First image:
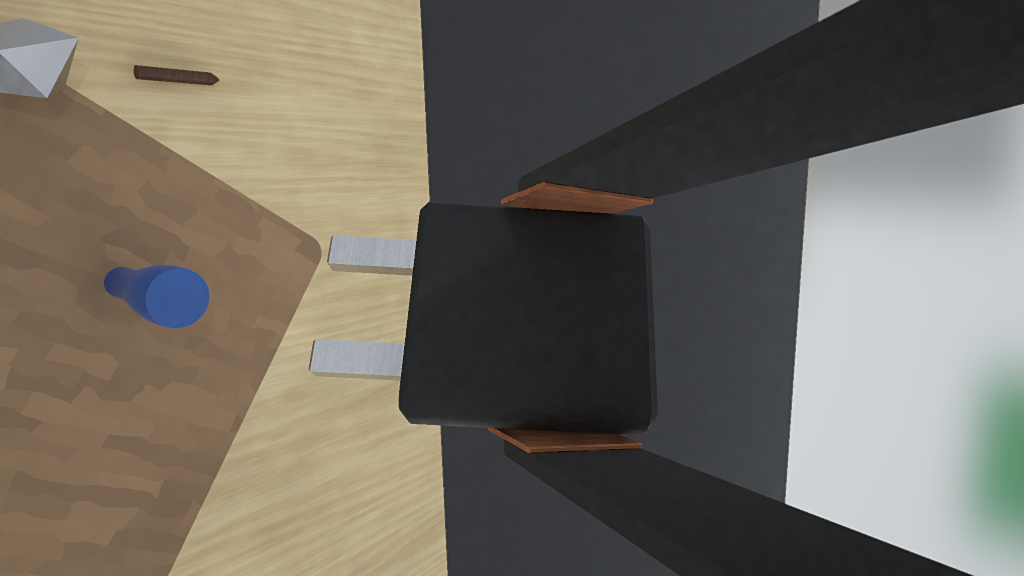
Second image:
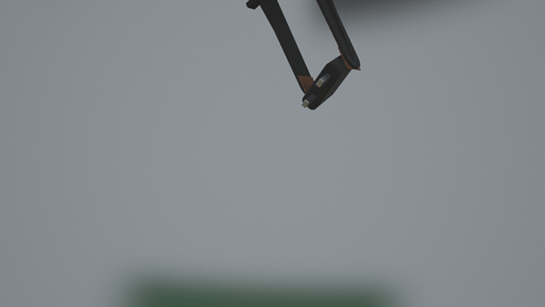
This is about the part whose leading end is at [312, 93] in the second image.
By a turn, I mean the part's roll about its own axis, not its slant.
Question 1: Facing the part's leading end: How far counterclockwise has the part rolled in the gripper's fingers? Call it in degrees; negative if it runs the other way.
+19
